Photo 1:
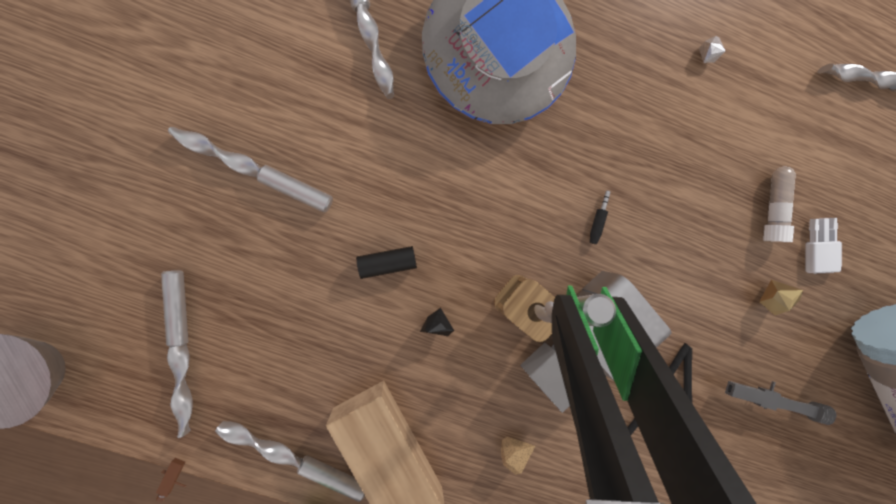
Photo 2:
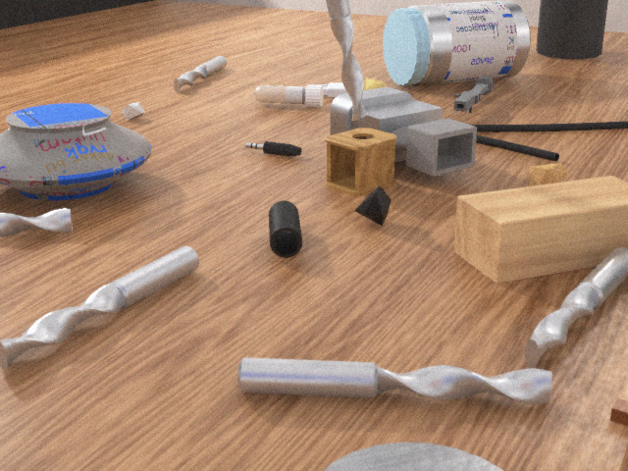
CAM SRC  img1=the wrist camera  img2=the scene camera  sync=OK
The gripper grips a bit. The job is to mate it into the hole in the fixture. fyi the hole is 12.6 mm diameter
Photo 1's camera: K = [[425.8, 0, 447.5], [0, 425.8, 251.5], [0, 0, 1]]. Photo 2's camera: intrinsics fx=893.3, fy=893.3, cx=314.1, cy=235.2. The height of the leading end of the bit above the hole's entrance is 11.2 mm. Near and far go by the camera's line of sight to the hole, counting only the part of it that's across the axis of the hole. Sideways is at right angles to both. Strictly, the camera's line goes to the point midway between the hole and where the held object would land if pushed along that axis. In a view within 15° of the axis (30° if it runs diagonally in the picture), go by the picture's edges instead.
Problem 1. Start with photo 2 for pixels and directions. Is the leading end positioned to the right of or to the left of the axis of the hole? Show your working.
Leading end at (359, 116), hole at (363, 136)
Gap along the axis ≈ 11.2 mm
Pushed straight in, it lands at (359, 136)
Its miss has a component of 3.7 px left
Scale that way ≈ 1.77 px/mm
Offset = 3.7 / 1.77 = 2.1 mm
=> Left
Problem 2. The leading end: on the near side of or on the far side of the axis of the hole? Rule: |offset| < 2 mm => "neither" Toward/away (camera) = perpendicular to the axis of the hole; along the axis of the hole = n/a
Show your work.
Photo 2: leading end at (359, 116), hole at (363, 136)
Photo 1: leading end at (542, 312), hole at (537, 312)
Let g be the gap along the axis, d the offset away from photo 2's camera, and s the offset to the right in photo 2
s ≈ -2.1 mm
In photo 2 it looks 10.8 mm out along the axis: 0.96 g + 0.27 d = 10.8
In photo 1 it looks 2.8 mm out along the axis: 0.34 g + 0.77 d + 0.54 s = 2.8
Solving: g = 11.2 mm, d = 0.2 mm
=> neither
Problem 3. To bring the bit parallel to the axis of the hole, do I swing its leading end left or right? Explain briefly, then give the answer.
Leading end at (359, 116)
50 mm back along its center line: (342, 29)
If it were straight, that would be at (361, 26)
The difference has a component of 18.4 px left
At about 1.86 px/mm, that's 18.4 / 1.86 = 9.9 mm
Its back end leans asin(9.9 / 50) = 11° that way, so its leading end points right
=> Left
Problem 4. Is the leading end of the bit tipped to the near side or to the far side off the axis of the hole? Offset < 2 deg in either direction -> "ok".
Far side
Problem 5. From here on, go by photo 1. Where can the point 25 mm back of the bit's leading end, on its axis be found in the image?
(551, 311)
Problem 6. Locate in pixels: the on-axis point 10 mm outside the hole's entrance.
(542, 315)
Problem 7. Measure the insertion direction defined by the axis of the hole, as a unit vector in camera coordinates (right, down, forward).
[-0.09, -0.04, 0.99]
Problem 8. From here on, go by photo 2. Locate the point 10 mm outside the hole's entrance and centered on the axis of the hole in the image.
(363, 119)
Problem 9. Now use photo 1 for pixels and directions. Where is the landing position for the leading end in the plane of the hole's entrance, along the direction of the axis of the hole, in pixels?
(537, 308)
